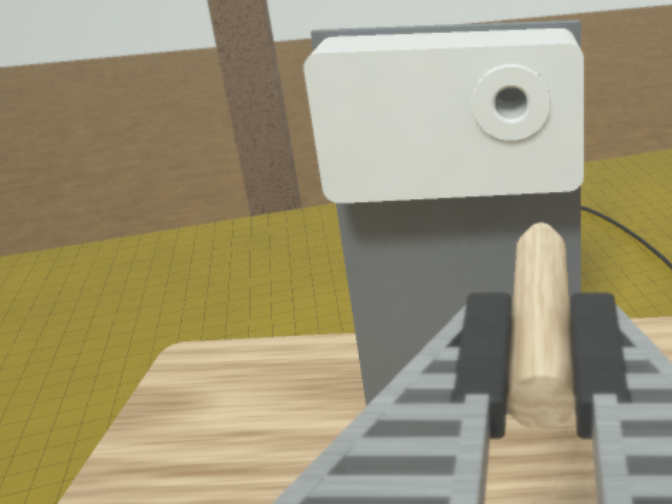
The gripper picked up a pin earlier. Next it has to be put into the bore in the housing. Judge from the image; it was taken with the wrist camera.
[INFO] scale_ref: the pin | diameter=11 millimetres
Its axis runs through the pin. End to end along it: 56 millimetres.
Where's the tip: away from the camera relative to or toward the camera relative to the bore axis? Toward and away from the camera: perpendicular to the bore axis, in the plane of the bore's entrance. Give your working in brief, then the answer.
Tip at (541, 235), bore at (511, 104)
Gap along the axis ≈ 85.3 mm
Pushed straight in, it lands at (522, 116)
Its miss has a component of 13.5 px away from the camera
Scale that way ≈ 2.82 px/mm
Offset = 13.5 / 2.82 = 4.8 mm
Final answer: Away
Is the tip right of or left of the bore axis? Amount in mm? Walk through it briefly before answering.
Tip at (541, 235), bore at (511, 104)
Gap along the axis ≈ 85.3 mm
Pushed straight in, it lands at (522, 116)
Its miss has a component of 9.3 px right
Scale that way ≈ 2.96 px/mm
Offset = 9.3 / 2.96 = 3.1 mm
Final answer: 3.1 mm right
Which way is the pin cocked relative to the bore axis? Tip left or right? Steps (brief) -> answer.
Tip at (541, 235)
50 mm back along its center line: (541, 378)
If it were straight, that would be at (563, 375)
The difference has a component of 22.2 px left
At about 5.94 px/mm, that's 22.2 / 5.94 = 3.7 mm
Its back end leans asin(3.7 / 50) = 4° that way, so its tip points right
Final answer: Right
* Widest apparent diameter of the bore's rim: 34 px
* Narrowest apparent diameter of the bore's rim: 32 px
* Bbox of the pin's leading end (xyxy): [527, 223, 554, 247]
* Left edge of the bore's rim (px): (494, 106)
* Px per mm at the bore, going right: 3.0
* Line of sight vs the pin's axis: 29°
